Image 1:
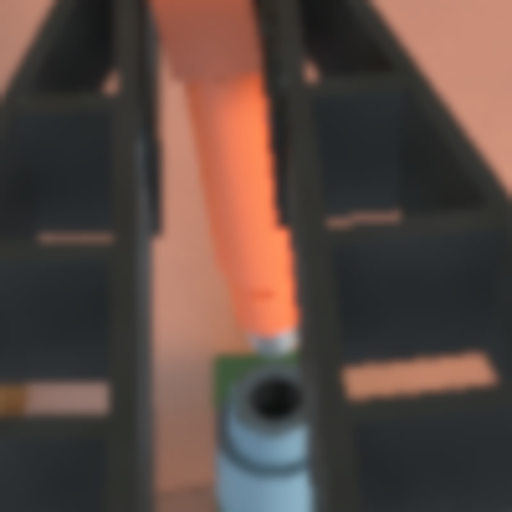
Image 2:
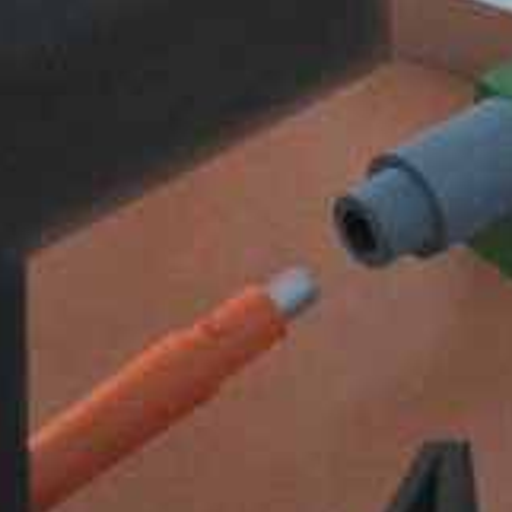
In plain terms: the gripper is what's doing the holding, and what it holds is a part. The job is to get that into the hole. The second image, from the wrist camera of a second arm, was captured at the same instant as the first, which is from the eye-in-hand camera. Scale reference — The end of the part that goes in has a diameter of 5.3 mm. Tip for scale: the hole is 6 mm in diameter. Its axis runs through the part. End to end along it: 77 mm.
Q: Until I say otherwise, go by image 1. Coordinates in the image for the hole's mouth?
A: (275, 398)
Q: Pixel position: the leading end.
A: (273, 337)
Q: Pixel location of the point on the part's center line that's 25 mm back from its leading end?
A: (248, 212)
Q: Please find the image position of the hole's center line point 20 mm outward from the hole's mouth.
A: (275, 313)
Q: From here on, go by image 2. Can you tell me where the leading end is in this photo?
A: (304, 285)
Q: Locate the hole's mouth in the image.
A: (359, 232)
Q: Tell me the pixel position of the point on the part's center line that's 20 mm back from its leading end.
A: (175, 377)
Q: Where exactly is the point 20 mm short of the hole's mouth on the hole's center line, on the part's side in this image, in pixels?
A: (225, 306)
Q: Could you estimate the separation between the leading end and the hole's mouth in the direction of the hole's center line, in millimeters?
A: 8
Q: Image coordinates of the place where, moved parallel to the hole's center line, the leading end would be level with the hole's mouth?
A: (358, 254)
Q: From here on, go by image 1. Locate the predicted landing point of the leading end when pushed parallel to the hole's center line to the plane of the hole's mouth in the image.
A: (273, 372)
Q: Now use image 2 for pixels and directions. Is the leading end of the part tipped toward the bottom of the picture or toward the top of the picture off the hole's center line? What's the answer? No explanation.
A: up
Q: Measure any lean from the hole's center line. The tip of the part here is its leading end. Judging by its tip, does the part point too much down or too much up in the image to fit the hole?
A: up
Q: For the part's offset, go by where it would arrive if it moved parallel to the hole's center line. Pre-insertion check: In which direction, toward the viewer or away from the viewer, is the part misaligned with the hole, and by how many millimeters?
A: Away from the viewer, 3 mm
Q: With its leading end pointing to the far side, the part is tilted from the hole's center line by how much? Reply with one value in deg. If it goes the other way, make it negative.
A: 3
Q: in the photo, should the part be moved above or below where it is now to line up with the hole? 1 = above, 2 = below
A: 1
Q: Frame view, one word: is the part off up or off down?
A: down
